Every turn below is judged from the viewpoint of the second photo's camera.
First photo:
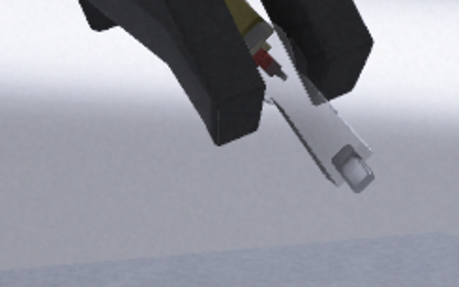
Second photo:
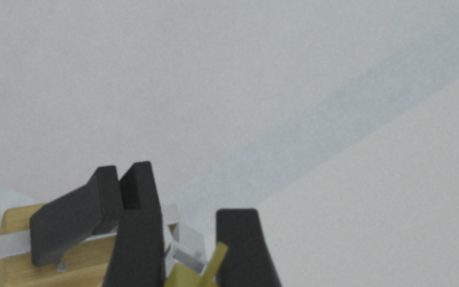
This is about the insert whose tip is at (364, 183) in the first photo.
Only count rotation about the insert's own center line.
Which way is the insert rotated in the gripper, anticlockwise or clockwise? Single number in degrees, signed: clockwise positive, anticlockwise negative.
30
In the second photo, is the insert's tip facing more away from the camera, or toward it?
Away
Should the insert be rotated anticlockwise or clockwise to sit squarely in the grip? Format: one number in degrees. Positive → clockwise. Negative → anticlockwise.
-30
